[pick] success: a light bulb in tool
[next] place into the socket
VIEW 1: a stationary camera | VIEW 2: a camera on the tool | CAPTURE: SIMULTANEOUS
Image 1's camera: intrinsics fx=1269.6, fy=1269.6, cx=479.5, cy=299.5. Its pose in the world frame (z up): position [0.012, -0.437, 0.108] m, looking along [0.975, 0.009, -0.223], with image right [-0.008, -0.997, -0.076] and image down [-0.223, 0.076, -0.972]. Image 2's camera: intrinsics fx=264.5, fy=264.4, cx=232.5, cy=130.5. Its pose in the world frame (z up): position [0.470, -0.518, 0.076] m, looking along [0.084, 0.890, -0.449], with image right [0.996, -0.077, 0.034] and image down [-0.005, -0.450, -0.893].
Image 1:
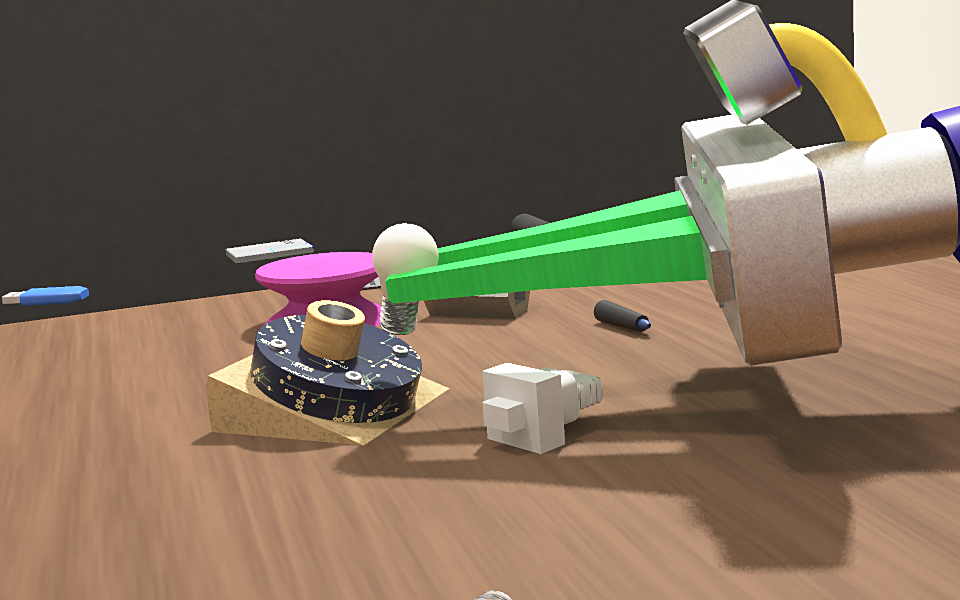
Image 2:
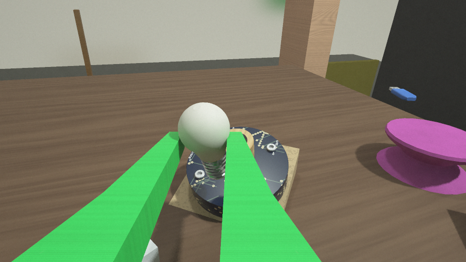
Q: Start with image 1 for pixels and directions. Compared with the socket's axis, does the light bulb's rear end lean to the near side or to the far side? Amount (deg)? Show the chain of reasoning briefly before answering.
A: If it were straight, the light bulb would be seen about 67° from end-on
It's seen about 61° from end-on
Its rear end leans 67 - 61 = 6° to the near side, so its leading end points to the far side
Answer: near side, 6 degrees
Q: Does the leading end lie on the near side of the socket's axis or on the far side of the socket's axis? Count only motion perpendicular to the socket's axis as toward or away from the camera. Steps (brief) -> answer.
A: Image 1: leading end at (397, 326), socket at (336, 312)
Image 2: leading end at (218, 170), socket at (235, 140)
Let g be the gap along the axis, d the offset away from image 1's camera, and s the offset to the right in image 1
s ≈ 23.7 mm
In image 1 it looks -1.0 mm out along the axis: 0.92 g + 0.38 d - 0.01 s = -1.0
In image 2 it looks -10.6 mm across the axis (right is positive): 1.0 d + 0.02 s = -10.6
Solving: g = 3.7 mm, d = -11.1 mm
Answer: near side
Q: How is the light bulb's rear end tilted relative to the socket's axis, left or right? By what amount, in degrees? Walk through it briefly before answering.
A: Leading end at (397, 326)
30 mm back along its center line: (405, 254)
If it were straight, that would be at (414, 252)
The difference has a component of 8.0 px left
At about 2.74 px/mm, that's 8.0 / 2.74 = 2.9 mm
Its rear end leans asin(2.9 / 30) = 6° that way, so its leading end points right
Answer: left, 6 degrees
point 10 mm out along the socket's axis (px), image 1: (341, 288)
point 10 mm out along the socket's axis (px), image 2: (234, 128)
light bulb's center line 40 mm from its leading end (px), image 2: (197, 109)
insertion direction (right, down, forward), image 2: [0.09, 0.71, 0.70]
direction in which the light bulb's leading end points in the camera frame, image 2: [0.20, 0.76, 0.62]
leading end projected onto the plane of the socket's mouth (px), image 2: (219, 174)
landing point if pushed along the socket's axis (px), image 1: (395, 335)
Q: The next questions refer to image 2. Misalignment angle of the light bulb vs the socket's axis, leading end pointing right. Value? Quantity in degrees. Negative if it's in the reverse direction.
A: 6
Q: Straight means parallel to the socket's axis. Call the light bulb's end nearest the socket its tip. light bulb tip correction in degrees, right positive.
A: -6
